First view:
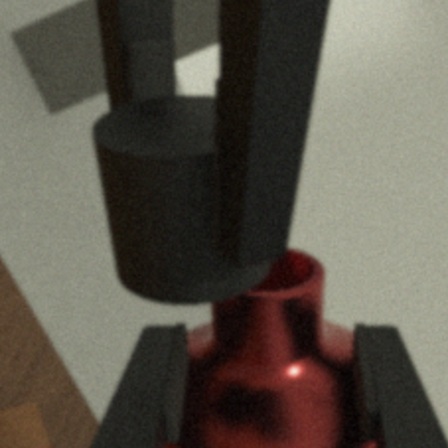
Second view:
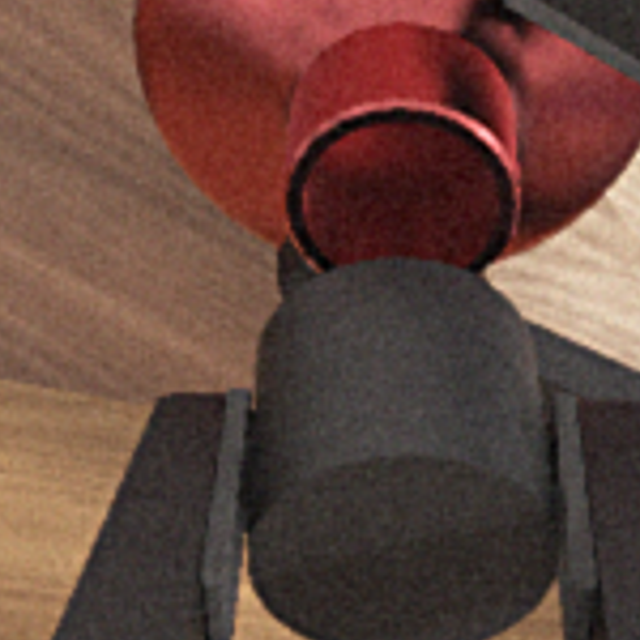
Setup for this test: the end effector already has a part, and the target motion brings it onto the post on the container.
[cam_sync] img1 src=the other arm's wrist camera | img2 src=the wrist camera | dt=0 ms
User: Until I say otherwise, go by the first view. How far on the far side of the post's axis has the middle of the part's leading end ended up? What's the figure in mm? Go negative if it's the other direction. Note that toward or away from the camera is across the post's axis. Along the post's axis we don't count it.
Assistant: -6.3
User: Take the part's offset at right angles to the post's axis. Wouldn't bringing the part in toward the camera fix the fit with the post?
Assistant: No
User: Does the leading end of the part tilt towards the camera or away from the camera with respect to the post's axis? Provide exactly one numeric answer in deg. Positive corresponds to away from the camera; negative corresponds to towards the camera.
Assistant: +3
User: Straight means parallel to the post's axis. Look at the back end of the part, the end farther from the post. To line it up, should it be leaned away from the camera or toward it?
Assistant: Away
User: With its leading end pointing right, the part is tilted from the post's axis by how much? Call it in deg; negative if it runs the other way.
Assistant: +1
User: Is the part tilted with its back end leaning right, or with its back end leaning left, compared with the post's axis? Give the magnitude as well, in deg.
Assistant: 1° left
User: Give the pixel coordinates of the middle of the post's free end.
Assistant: (266, 269)
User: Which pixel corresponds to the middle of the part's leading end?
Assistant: (193, 265)
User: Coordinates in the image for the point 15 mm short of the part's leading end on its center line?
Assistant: (184, 175)
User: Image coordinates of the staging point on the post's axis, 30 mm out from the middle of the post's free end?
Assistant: (264, 86)
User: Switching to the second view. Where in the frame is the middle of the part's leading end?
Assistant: (395, 365)
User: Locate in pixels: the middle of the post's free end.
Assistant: (400, 207)
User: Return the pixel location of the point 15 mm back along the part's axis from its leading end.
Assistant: (400, 490)
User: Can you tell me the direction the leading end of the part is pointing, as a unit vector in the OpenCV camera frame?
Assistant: [-0.04, -0.72, 0.69]
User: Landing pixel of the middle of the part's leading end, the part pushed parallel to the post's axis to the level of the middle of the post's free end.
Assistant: (395, 333)
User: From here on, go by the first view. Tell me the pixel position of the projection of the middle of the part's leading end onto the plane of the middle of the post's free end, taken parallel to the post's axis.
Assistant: (195, 289)
